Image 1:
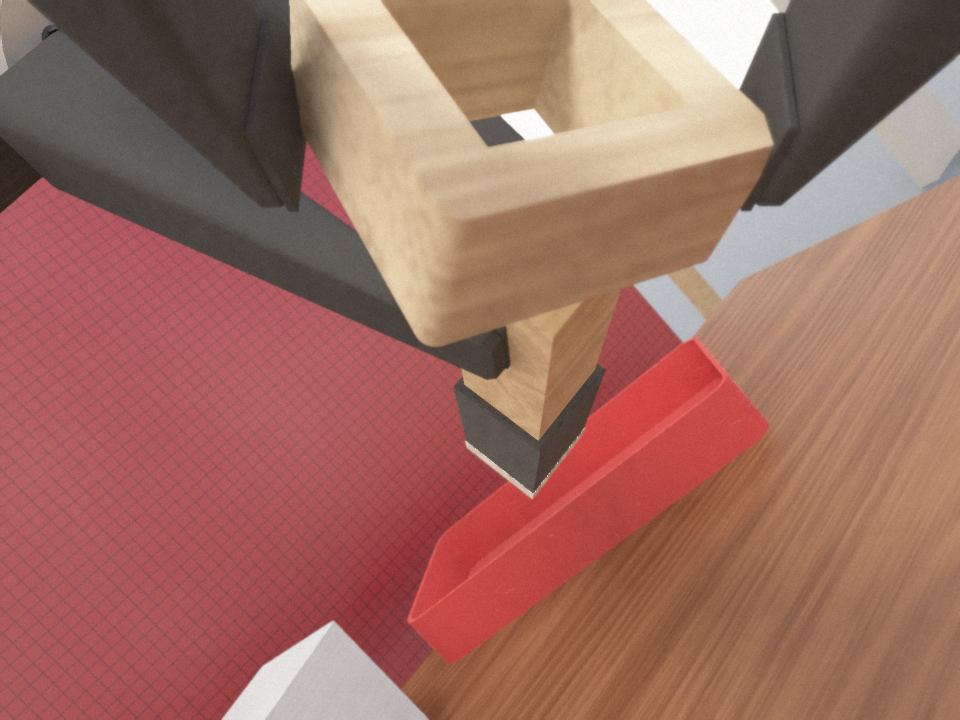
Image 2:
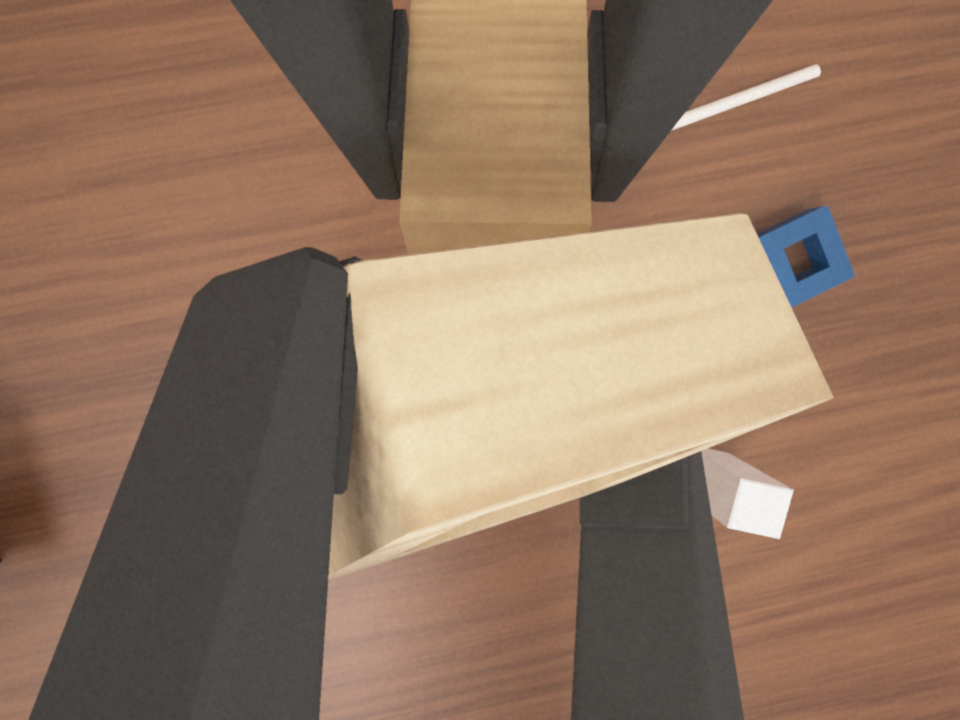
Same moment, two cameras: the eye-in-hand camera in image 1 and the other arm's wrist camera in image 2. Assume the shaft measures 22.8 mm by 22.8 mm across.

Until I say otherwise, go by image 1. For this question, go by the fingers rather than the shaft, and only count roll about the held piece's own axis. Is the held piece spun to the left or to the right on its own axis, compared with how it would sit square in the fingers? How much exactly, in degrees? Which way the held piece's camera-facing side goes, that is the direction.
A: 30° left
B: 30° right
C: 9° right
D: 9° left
B
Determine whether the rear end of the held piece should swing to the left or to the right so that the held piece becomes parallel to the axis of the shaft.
Left
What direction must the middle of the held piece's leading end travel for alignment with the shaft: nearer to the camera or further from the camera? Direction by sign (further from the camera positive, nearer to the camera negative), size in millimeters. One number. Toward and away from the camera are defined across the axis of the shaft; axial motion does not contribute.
-3.1
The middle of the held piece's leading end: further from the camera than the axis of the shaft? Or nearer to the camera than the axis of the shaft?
Further
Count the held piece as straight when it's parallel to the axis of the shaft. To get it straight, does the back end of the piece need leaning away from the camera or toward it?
Toward the camera
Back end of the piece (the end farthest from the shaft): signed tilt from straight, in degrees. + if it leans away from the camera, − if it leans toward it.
16°
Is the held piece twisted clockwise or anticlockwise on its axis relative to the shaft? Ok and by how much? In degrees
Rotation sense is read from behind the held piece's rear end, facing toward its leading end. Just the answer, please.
Clockwise, 24°
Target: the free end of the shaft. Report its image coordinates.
(539, 244)
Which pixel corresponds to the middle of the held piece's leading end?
(499, 184)
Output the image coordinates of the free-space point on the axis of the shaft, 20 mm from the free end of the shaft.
(544, 171)
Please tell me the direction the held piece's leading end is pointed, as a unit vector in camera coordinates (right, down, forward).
[-0.18, 0.57, 0.80]
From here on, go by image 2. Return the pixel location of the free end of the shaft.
(494, 260)
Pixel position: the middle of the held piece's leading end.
(483, 331)
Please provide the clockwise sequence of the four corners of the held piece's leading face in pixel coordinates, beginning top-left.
(335, 261), (755, 210), (553, 364), (262, 429)
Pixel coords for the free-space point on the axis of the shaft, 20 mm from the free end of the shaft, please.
(492, 407)
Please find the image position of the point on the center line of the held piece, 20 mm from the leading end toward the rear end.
(539, 490)
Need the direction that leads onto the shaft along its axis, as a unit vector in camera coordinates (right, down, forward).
[0.02, -0.97, 0.26]
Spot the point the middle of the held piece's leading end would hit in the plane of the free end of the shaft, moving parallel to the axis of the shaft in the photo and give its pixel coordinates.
(484, 239)
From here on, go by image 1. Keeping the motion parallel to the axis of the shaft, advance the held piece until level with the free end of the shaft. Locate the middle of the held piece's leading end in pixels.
(501, 227)
